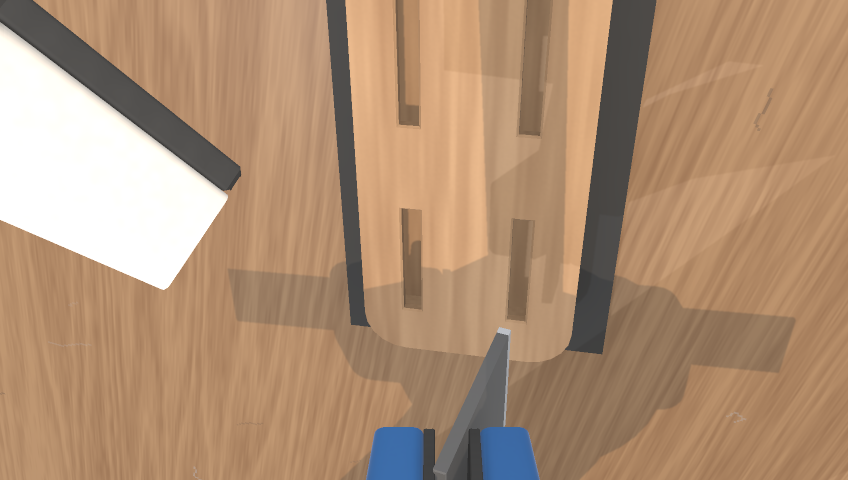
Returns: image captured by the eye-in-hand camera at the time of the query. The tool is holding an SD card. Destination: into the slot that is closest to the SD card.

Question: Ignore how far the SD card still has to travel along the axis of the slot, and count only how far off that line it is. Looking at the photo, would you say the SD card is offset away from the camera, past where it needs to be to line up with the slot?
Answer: Yes
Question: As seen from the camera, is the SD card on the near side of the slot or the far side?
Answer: far
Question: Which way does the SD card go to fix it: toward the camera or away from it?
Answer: Toward the camera, 2 mm.
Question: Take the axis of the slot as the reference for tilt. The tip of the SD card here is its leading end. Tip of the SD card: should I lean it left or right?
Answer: Left.
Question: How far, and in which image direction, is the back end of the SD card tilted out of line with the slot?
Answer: 11° to the left
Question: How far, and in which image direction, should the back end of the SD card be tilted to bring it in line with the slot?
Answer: 11° to the right
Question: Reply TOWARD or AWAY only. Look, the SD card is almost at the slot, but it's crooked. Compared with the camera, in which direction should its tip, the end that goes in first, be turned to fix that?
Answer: AWAY
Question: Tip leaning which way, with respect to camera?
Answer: Toward the camera.
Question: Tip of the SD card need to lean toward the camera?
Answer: No
